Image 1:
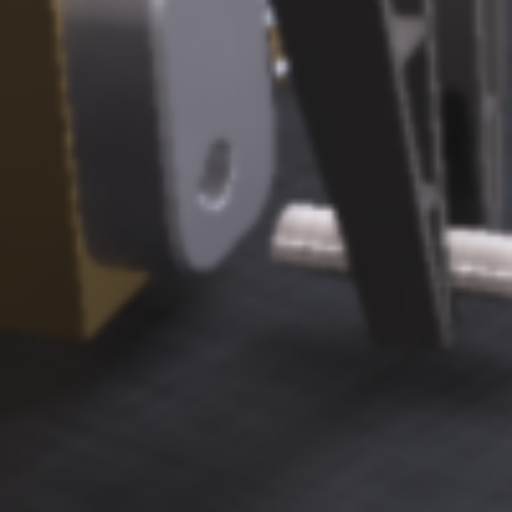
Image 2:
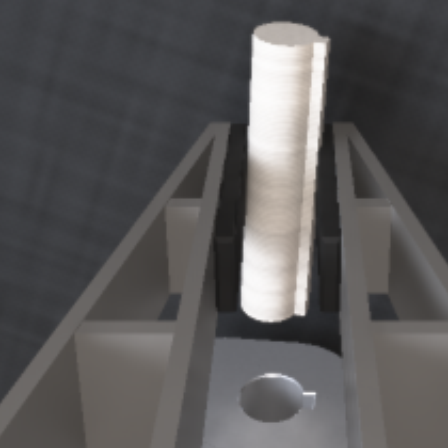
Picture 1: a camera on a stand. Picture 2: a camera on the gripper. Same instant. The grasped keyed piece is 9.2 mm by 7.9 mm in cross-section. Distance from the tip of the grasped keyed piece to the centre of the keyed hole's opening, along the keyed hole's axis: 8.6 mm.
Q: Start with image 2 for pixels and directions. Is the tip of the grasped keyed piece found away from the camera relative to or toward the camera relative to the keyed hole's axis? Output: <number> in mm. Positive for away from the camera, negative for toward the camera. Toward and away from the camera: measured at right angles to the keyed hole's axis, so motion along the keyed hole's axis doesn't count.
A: +8.5

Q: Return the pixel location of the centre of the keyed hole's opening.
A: (271, 397)

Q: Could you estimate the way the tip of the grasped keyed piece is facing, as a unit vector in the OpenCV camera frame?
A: [-0.06, 0.93, 0.37]

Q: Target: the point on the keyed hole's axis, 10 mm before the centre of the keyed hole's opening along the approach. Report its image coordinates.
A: (271, 335)

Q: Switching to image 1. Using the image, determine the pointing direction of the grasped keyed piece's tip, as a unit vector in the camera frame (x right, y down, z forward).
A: [-0.91, -0.05, 0.42]

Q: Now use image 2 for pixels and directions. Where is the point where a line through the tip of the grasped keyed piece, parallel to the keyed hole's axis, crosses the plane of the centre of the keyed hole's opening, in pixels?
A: (270, 353)

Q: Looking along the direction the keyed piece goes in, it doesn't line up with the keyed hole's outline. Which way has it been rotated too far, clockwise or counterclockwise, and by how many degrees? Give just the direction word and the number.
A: clockwise 10

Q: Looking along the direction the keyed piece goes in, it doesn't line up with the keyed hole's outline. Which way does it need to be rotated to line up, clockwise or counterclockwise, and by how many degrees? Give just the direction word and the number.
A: counterclockwise 10

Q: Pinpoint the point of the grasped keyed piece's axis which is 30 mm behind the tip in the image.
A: (281, 104)

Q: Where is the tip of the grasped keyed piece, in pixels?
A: (269, 302)

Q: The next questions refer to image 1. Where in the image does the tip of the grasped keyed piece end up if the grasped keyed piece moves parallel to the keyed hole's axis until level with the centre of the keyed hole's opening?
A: (227, 230)

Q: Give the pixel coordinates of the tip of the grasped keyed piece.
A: (290, 237)

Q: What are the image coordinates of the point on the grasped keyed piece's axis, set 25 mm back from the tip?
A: (471, 265)

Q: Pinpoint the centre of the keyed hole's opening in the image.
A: (218, 173)

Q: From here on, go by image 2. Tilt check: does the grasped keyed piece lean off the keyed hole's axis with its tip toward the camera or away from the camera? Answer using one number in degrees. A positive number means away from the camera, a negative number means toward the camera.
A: +1

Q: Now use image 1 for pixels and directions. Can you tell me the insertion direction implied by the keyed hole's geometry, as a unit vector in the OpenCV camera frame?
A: [-0.93, -0.04, 0.36]

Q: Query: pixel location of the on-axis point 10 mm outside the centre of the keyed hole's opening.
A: (291, 182)

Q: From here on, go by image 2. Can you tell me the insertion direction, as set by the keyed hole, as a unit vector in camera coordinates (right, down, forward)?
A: [0.00, 0.93, 0.36]

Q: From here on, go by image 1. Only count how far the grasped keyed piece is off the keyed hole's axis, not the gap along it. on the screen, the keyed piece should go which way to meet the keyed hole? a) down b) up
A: b

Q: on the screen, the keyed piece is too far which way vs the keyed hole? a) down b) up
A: a
